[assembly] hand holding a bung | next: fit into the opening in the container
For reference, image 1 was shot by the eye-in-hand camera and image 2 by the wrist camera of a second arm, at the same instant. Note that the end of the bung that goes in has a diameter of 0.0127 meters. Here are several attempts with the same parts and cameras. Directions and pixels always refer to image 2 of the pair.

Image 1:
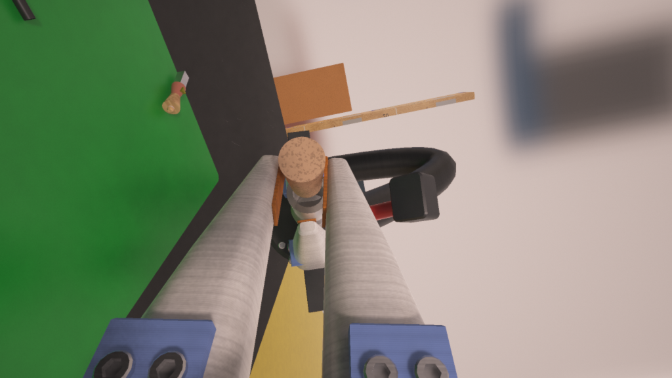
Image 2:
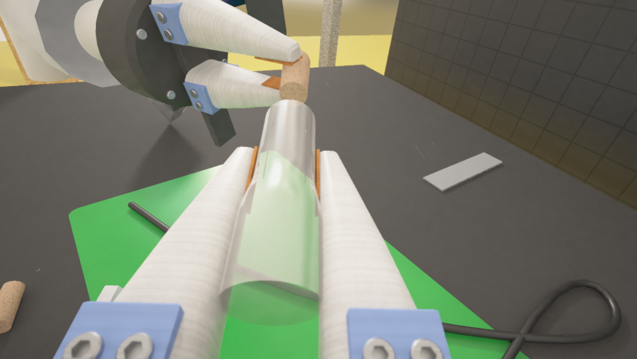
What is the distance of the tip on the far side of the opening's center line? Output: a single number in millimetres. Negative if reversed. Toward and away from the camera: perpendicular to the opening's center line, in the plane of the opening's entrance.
0.1
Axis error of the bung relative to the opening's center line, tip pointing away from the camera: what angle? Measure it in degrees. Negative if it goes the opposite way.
0
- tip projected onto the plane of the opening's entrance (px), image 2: [290, 121]
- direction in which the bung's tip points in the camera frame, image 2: [0.00, 0.70, -0.71]
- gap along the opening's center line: 19.8 mm

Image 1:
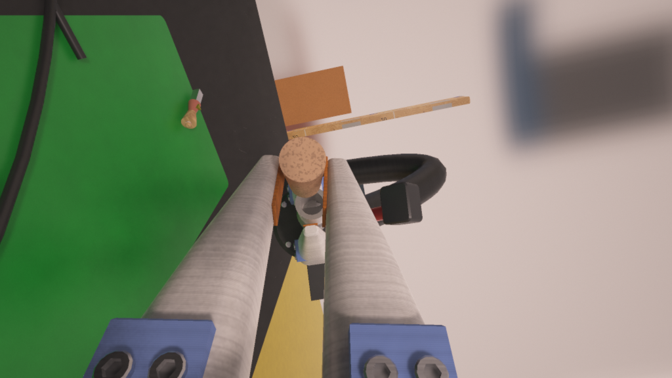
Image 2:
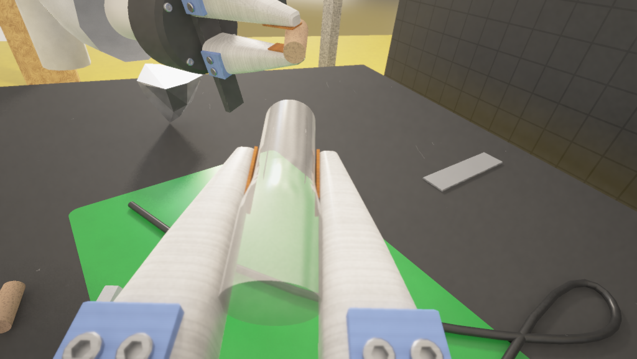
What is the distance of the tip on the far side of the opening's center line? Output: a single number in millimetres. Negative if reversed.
1.4
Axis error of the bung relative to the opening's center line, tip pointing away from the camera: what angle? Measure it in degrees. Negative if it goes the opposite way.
1
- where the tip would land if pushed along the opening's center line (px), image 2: [285, 123]
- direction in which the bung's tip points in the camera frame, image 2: [0.00, 0.72, -0.70]
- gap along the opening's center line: 64.3 mm

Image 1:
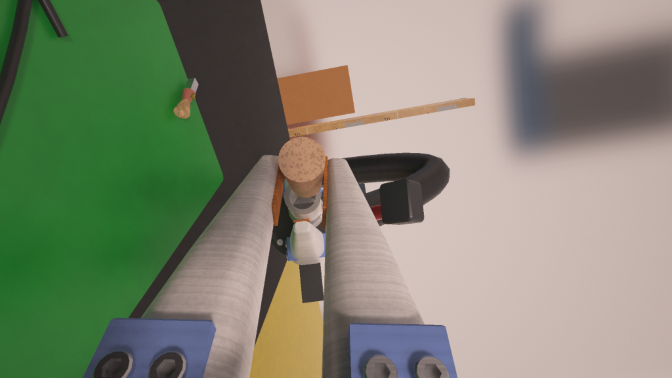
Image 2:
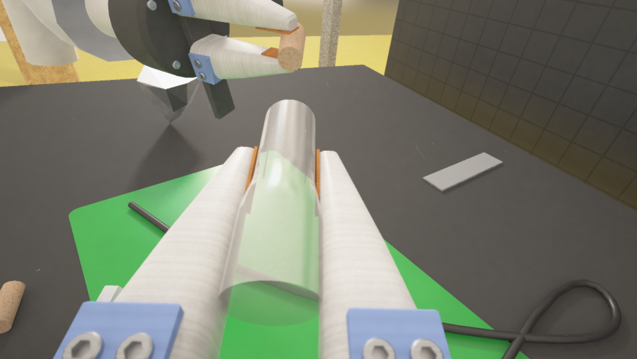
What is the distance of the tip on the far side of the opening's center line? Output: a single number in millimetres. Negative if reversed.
-3.1
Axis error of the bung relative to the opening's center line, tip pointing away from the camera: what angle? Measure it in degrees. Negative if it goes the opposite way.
0
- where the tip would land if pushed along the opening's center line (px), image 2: [282, 113]
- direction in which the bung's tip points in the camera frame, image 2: [0.00, 0.70, -0.71]
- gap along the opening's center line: 46.2 mm
